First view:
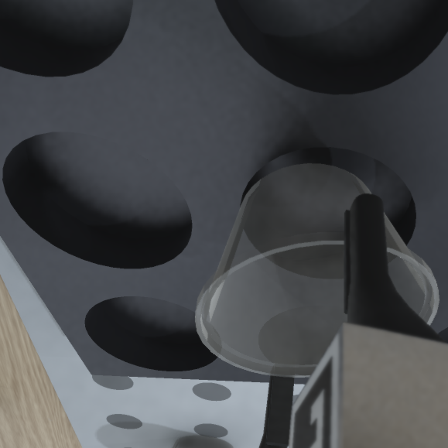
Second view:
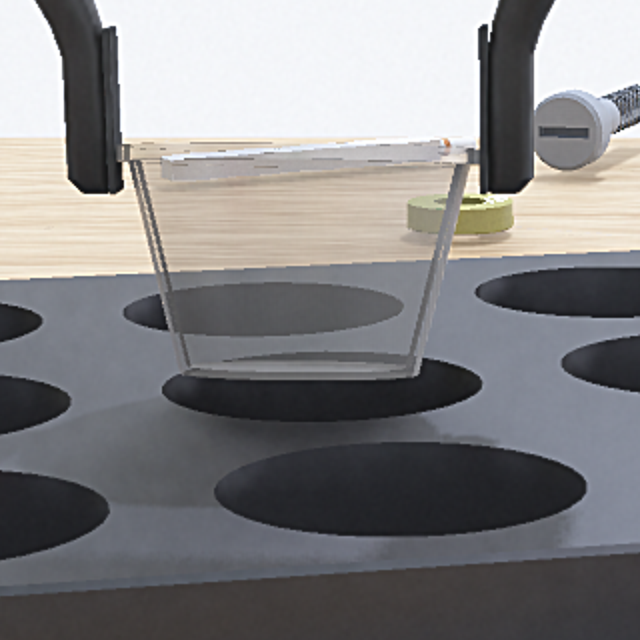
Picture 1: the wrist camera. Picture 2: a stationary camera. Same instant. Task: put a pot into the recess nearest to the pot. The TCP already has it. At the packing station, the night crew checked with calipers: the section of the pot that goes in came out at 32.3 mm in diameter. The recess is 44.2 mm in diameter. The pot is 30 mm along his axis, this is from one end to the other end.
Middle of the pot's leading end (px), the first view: [308, 216]
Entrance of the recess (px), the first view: [328, 221]
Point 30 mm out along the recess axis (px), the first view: [321, 318]
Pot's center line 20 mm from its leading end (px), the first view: [316, 281]
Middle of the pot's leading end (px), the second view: [299, 373]
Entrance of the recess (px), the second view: [322, 384]
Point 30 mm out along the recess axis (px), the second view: [317, 166]
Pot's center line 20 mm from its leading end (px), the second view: [299, 225]
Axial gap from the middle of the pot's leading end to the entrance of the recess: 2.8 mm
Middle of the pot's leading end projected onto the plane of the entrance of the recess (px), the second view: [299, 393]
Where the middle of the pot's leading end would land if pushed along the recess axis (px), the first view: [309, 208]
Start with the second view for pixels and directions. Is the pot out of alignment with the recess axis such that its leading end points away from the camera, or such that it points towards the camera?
Towards
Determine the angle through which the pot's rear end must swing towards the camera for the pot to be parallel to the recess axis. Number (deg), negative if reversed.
9
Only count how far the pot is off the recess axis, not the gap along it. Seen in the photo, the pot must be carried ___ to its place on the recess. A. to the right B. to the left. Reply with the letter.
A
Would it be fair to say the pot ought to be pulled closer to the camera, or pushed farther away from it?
pushed
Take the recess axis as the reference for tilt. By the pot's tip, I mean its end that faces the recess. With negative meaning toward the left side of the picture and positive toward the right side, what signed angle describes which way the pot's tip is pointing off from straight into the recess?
-2°
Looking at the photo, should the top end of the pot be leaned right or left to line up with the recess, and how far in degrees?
Left, 2°
